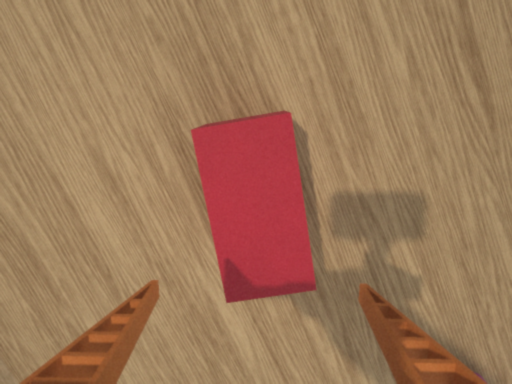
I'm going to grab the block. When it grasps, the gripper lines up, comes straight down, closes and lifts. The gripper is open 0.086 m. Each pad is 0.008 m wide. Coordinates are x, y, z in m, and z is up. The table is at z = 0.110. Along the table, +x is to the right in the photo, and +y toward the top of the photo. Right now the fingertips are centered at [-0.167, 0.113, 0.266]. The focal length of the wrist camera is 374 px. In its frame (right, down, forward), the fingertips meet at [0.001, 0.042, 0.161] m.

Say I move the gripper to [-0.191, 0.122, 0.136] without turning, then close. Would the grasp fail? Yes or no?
Yes

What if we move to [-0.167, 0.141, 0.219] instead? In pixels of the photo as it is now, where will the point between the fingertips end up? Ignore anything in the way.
[259, 199]

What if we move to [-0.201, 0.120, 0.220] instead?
[197, 236]
